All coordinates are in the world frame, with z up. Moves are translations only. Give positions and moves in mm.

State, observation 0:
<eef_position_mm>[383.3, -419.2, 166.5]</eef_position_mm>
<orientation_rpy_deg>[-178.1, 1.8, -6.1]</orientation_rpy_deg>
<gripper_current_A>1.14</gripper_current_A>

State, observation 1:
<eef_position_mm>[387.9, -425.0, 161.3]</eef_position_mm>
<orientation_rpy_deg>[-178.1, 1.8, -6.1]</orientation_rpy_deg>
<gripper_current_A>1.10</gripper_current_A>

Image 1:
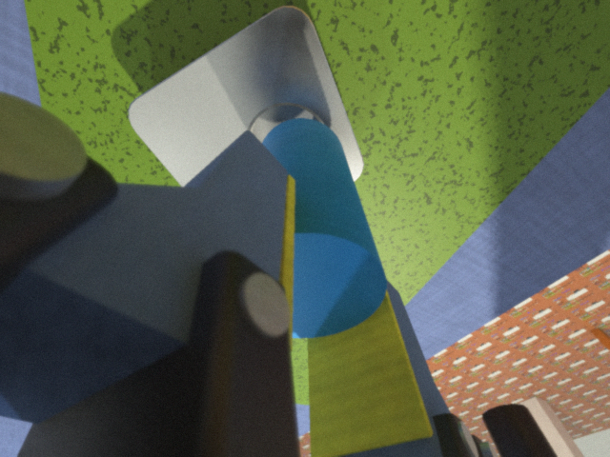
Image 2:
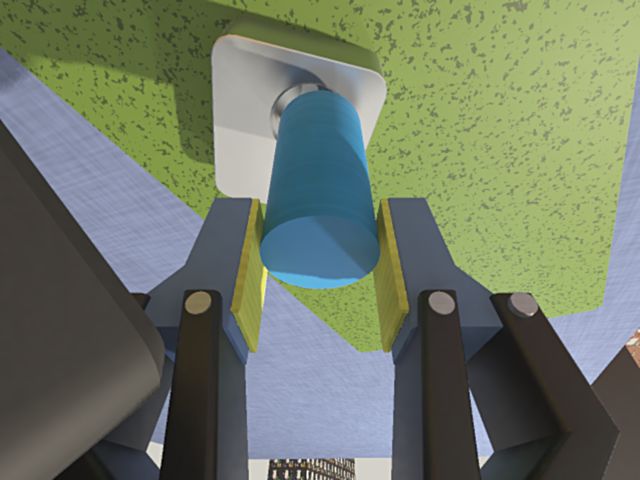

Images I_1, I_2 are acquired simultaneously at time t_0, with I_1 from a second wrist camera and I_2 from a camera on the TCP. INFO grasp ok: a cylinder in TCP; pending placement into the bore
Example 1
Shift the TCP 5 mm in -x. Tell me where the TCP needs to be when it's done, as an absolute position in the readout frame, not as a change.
[382.9, -425.0, 161.3]

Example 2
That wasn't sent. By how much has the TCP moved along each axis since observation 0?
[4.6, -5.8, -5.2]
